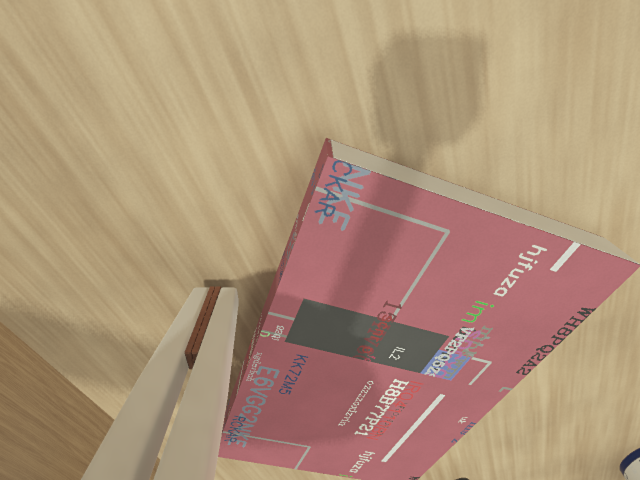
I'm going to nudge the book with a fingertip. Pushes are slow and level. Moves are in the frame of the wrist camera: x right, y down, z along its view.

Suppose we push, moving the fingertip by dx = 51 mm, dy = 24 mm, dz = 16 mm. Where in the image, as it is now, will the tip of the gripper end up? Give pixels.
(324, 334)

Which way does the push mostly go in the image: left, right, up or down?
right

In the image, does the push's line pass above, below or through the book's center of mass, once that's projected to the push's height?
Through it

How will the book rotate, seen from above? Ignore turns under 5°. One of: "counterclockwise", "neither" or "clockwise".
neither

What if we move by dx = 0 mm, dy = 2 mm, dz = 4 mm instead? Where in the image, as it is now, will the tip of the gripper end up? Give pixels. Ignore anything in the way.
(219, 295)

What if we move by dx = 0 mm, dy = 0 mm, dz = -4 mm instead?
(214, 295)

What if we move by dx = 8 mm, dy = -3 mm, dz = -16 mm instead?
(224, 291)
